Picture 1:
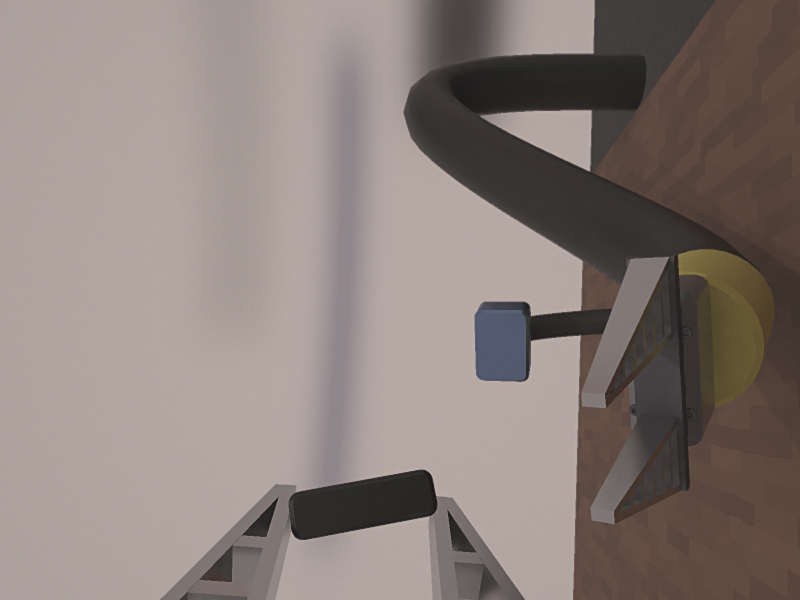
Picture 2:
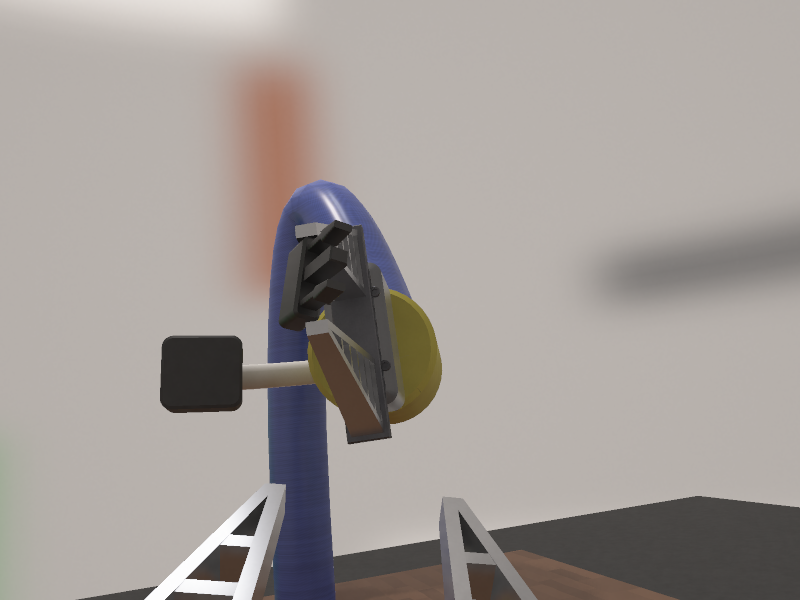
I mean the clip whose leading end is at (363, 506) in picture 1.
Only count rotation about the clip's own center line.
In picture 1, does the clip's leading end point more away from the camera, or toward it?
Away
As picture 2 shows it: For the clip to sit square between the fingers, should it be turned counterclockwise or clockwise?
Counterclockwise
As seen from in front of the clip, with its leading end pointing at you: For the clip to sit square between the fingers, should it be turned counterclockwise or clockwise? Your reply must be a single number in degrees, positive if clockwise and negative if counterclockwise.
-14
